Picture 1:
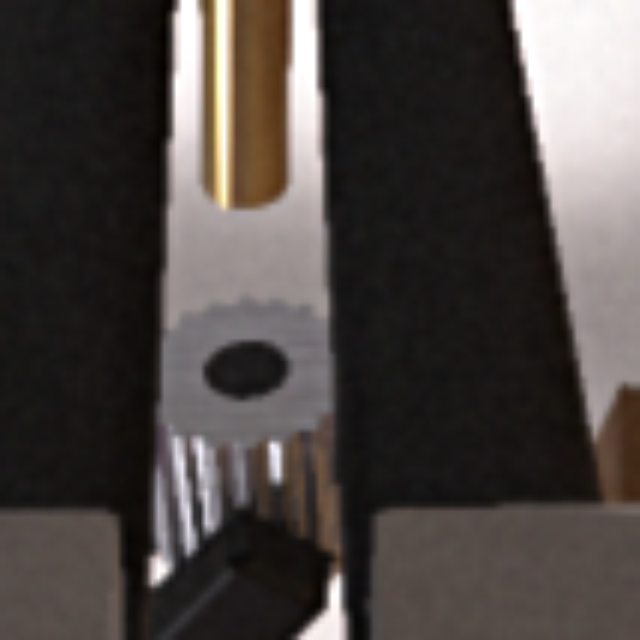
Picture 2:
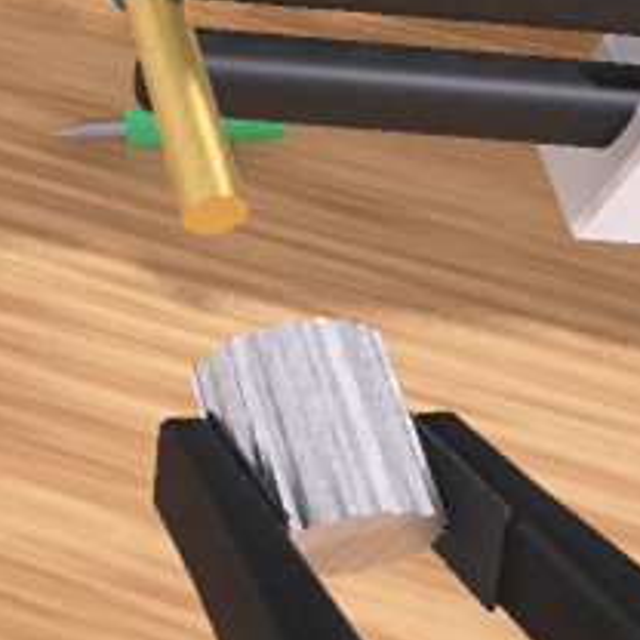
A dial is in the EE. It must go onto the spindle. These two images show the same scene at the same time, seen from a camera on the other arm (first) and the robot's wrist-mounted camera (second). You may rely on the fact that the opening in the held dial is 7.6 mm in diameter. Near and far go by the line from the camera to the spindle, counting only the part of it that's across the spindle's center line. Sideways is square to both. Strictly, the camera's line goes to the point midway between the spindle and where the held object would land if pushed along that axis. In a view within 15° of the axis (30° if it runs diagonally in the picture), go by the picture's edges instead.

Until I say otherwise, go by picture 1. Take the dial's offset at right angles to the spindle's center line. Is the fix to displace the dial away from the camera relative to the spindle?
Yes
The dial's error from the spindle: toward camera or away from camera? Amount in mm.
Toward camera, 2.9 mm.
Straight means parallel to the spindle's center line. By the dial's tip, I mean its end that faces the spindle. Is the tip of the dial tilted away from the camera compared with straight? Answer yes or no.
yes
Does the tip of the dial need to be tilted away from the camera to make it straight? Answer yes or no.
no
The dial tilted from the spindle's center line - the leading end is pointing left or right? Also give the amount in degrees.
left, 4°
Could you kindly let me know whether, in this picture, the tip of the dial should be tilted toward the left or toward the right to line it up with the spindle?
The tip should be tilted toward the right.
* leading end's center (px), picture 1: (246, 369)
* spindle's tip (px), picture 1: (245, 181)
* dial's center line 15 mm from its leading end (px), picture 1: (259, 494)
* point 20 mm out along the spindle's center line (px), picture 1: (244, 357)
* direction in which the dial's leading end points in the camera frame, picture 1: [-0.06, -0.85, -0.52]
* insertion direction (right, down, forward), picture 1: [0.02, -0.82, -0.57]
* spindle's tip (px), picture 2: (215, 214)
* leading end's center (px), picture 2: (284, 361)
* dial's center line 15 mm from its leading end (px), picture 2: (329, 502)
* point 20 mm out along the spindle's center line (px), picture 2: (261, 372)
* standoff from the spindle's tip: 18.6 mm
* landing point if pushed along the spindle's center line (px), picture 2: (240, 216)
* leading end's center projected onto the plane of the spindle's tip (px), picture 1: (247, 203)
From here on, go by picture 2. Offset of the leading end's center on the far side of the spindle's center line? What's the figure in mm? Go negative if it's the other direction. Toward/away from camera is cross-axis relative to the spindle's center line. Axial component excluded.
+1.5
